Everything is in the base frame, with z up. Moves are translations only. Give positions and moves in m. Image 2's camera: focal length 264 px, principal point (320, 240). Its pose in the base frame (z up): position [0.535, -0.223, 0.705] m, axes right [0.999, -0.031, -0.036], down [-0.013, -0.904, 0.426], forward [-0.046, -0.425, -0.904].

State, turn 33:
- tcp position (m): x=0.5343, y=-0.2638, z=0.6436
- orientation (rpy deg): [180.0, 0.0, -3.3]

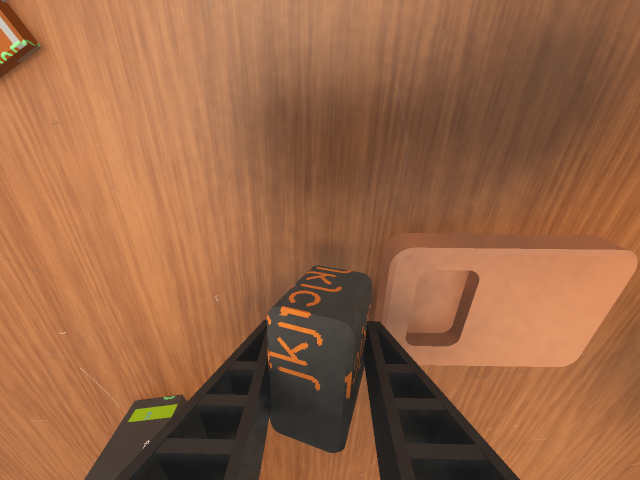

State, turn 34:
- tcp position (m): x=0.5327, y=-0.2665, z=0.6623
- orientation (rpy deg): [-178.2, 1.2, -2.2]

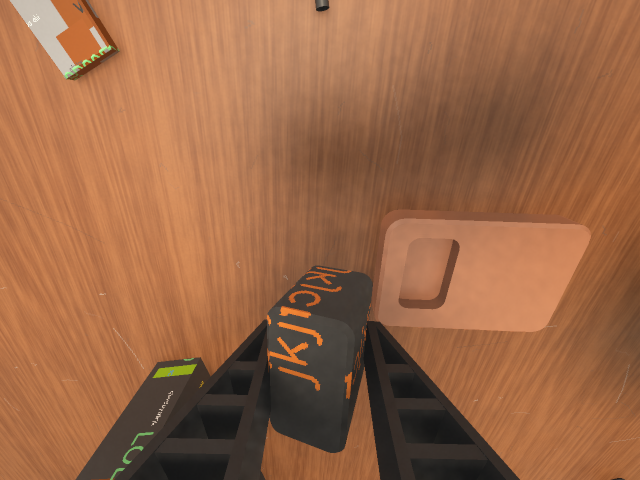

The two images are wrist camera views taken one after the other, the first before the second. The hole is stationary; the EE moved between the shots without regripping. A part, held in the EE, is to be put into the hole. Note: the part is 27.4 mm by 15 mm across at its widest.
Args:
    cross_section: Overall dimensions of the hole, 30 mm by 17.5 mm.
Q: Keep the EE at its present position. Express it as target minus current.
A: x=0.0000, y=0.0000, z=0.0000
